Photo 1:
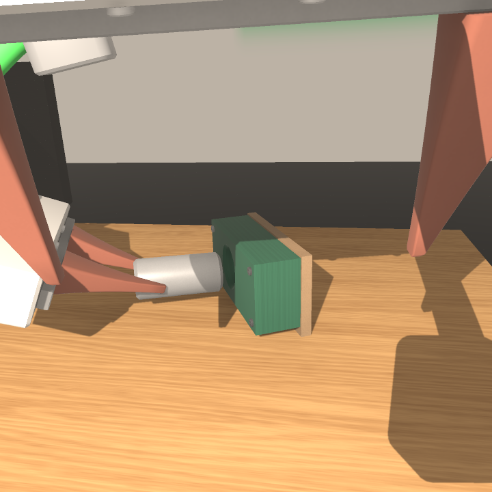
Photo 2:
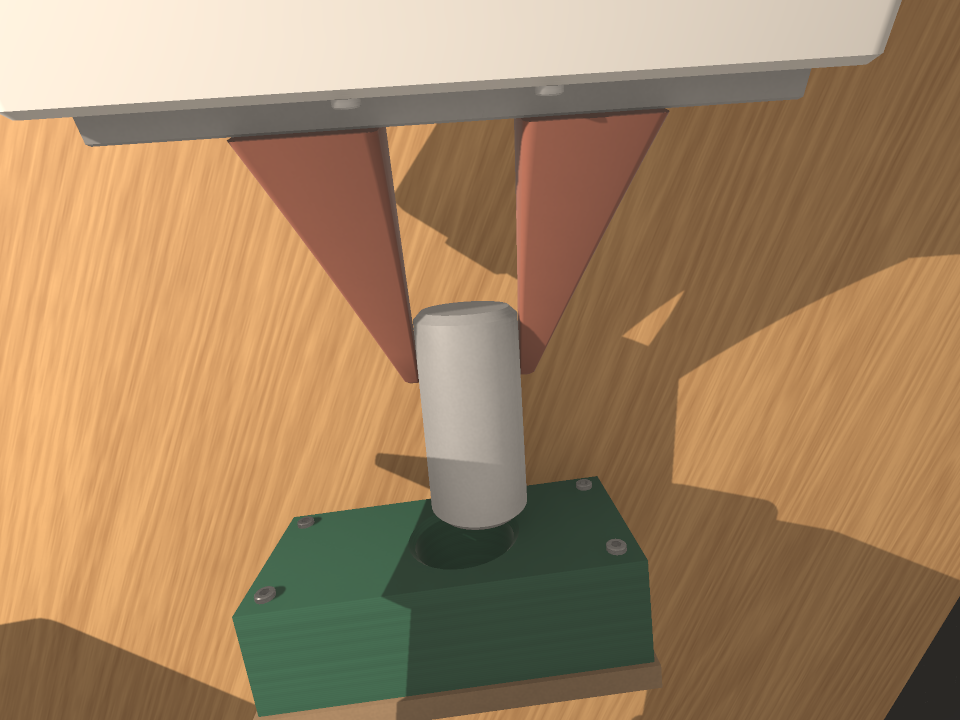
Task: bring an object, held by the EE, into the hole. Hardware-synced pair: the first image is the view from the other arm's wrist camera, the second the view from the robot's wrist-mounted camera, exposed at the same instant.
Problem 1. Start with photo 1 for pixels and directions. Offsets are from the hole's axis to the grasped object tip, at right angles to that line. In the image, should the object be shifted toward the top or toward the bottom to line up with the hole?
Toward the top
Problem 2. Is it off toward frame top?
No
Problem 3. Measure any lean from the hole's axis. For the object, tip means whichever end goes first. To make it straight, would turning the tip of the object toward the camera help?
No
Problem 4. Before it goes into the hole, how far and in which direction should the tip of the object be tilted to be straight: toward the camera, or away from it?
2° away from the camera
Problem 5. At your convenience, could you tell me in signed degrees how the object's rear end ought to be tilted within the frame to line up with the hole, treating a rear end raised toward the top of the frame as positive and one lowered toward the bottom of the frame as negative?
-3°
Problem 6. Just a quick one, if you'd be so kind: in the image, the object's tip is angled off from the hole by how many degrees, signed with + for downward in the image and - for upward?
+3°
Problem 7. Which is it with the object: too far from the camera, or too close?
Too far from the camera, 6.4 mm.
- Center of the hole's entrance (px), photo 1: [228, 266]
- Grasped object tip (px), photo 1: [219, 271]
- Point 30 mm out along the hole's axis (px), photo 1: [182, 273]
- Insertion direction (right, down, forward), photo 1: [0.95, -0.13, 0.28]
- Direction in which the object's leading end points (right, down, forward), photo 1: [0.97, -0.08, 0.24]
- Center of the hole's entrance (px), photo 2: [463, 533]
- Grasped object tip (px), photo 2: [479, 506]
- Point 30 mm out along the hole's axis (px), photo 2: [448, 428]
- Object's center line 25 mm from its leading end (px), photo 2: [473, 420]
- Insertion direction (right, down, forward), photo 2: [0.13, 0.97, 0.21]
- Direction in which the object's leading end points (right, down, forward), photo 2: [0.07, 0.97, 0.24]
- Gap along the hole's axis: 4.9 mm
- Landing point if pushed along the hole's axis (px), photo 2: [482, 522]
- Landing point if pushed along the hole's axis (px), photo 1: [226, 270]
